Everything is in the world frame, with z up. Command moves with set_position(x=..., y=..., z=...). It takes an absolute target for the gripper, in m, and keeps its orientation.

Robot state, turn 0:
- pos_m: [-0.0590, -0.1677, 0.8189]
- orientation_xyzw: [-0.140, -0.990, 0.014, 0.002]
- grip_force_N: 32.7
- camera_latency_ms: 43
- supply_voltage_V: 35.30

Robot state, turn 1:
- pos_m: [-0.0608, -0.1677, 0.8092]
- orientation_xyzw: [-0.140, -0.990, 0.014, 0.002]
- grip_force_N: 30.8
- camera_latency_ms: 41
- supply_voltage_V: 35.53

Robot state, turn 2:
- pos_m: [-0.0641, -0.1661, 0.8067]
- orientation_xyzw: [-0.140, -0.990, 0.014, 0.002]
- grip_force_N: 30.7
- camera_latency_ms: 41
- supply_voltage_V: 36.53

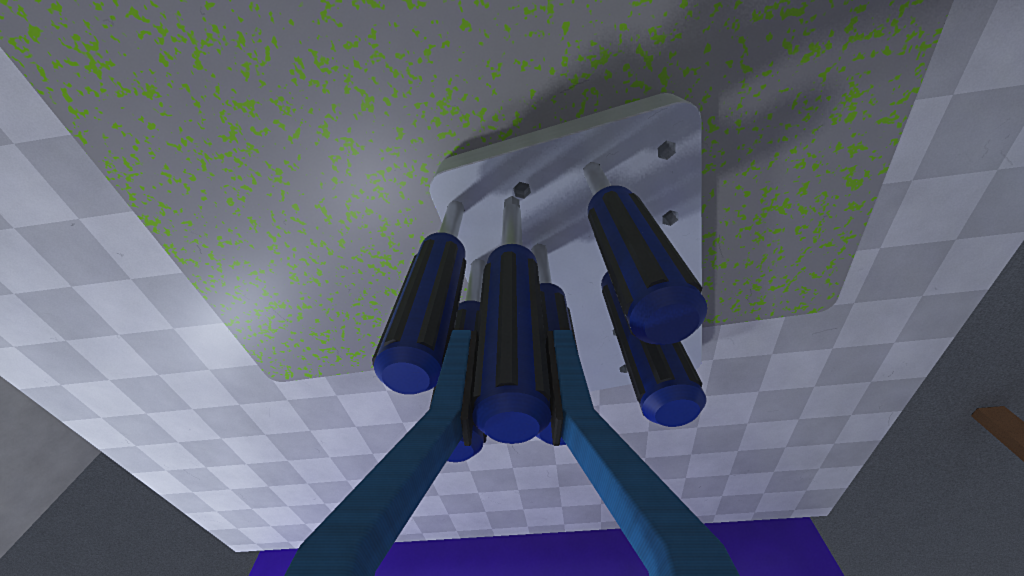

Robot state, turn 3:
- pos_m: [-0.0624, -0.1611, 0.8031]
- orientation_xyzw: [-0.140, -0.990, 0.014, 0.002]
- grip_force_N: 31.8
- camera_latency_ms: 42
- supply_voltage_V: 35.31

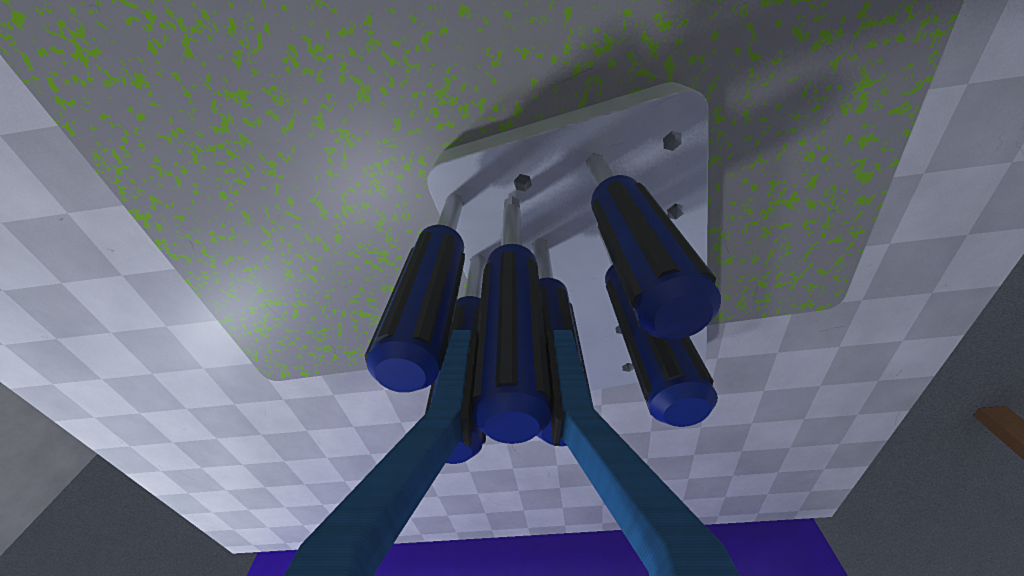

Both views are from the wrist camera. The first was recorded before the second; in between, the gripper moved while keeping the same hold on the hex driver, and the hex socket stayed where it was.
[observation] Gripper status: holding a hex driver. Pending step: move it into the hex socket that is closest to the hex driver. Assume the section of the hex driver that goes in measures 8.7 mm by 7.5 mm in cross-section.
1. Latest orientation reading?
[-0.140, -0.990, 0.014, 0.002]
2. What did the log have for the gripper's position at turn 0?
[-0.0590, -0.1677, 0.8189]
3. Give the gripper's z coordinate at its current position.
0.8031 m
